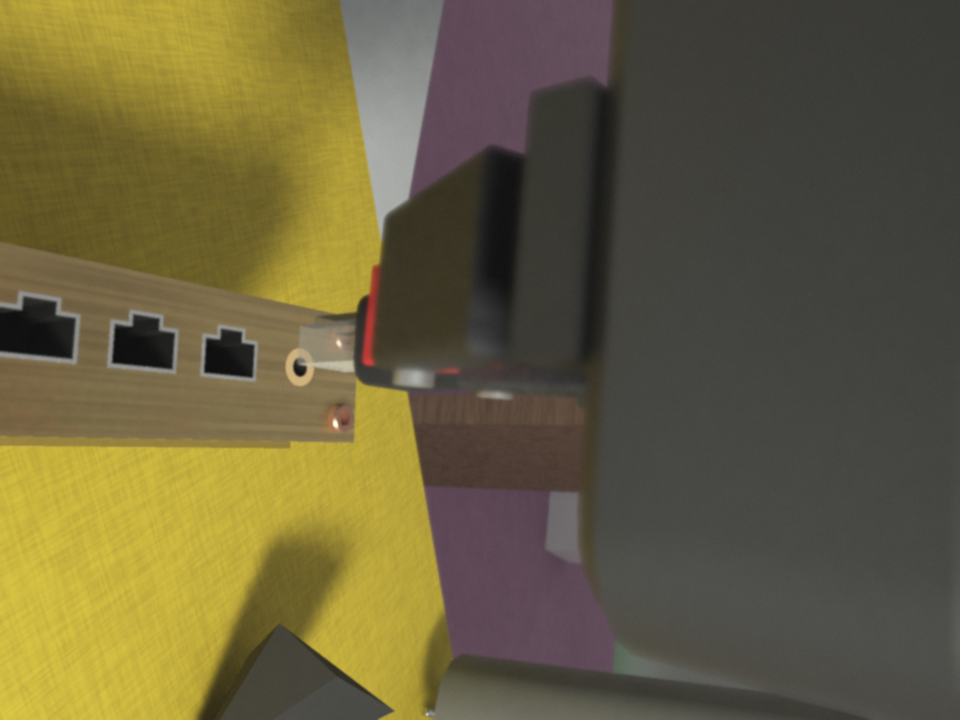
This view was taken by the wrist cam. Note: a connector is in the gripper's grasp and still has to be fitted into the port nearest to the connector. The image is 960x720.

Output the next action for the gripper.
Move the connector 2 mm to the far side. Then slide it straight in.
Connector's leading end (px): (322, 349)
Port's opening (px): (230, 358)
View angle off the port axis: 39°
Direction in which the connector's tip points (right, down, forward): [-0.84, 0.05, 0.54]
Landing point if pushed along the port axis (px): (221, 357)
